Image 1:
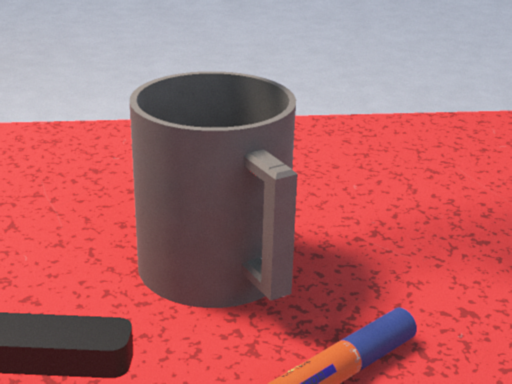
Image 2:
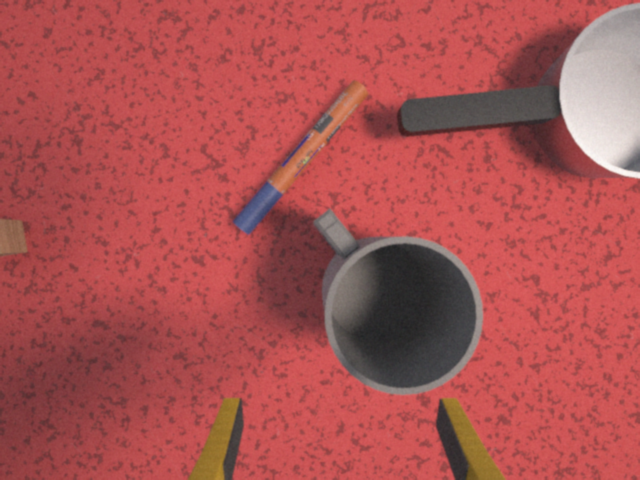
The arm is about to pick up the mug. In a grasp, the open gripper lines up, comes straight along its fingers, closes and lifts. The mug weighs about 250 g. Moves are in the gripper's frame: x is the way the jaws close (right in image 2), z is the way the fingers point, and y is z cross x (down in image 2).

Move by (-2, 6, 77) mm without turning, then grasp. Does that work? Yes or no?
Yes

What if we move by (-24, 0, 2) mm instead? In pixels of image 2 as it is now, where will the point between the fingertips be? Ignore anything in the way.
(279, 408)
